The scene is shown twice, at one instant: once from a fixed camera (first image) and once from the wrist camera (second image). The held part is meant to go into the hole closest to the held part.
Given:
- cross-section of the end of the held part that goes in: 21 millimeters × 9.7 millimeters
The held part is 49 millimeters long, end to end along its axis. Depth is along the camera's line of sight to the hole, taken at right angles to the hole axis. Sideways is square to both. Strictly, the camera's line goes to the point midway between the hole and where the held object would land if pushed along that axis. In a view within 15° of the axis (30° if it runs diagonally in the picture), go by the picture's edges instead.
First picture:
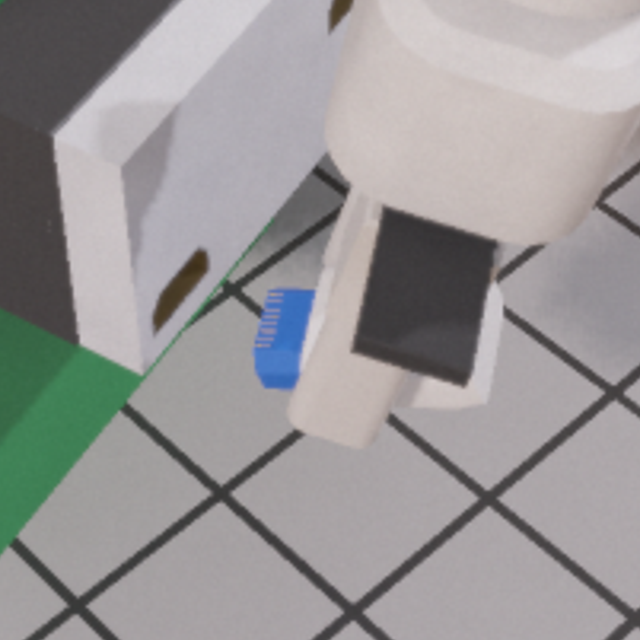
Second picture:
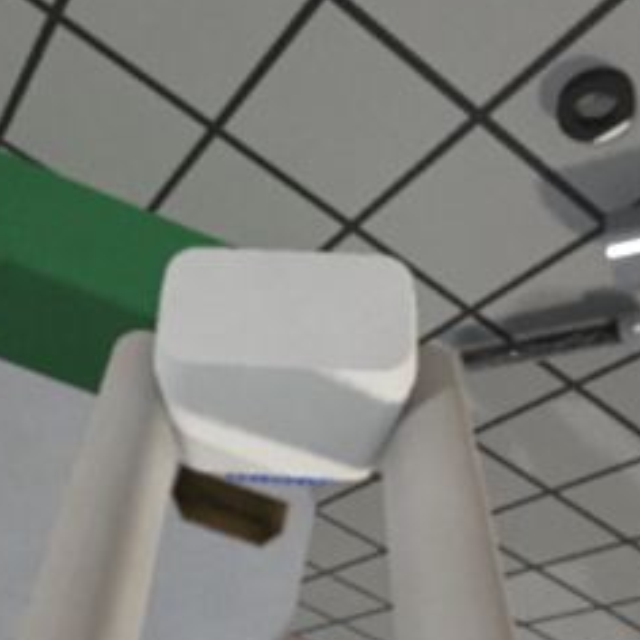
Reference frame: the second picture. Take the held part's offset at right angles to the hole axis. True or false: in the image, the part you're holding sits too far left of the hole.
False
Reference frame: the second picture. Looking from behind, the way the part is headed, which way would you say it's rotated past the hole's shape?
Counterclockwise.
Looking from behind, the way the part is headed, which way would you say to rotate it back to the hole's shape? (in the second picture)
Clockwise.
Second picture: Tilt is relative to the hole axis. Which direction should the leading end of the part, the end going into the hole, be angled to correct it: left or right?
left
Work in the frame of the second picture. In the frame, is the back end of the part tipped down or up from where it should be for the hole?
down
